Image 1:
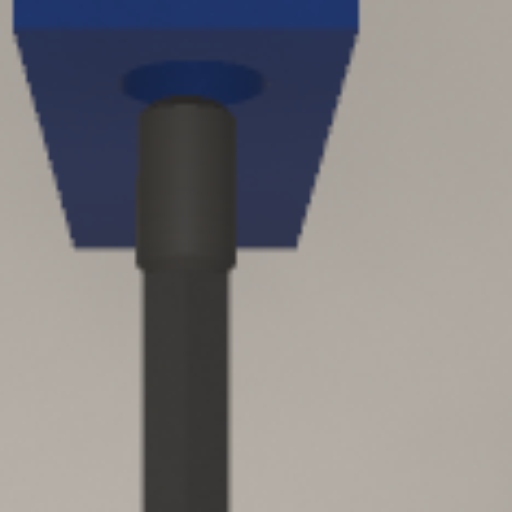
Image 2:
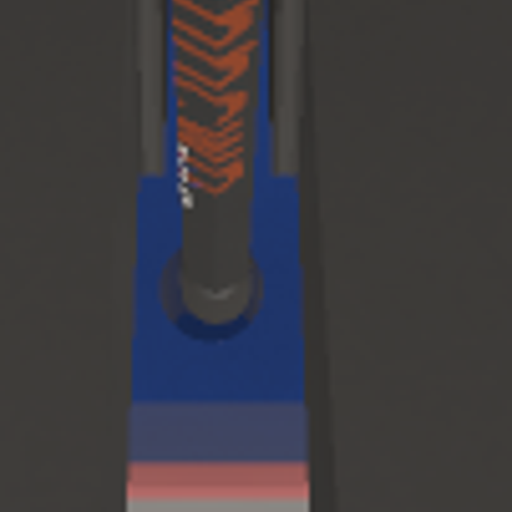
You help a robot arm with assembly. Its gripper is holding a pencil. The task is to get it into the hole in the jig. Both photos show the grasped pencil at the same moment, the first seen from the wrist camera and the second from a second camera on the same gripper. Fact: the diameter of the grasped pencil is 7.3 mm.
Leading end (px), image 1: [186, 106]
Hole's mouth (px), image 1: [193, 84]
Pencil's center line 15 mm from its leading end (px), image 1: [186, 307]
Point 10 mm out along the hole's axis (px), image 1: [193, 217]
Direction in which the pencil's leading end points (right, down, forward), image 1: [0.00, -1.00, 0.01]
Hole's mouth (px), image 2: [211, 288]
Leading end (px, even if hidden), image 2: [216, 290]
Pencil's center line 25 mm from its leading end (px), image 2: [216, 223]
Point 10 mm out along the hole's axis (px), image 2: [211, 263]
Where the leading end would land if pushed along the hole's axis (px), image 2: [216, 295]
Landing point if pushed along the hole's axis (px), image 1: [186, 81]
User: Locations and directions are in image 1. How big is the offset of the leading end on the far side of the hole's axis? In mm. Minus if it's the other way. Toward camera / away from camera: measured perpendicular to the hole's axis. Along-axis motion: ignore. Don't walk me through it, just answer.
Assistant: -0.8
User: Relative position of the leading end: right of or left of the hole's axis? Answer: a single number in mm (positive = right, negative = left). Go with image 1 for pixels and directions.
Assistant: -0.5
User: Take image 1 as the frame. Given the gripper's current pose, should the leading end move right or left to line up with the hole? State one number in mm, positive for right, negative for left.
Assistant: +0.5
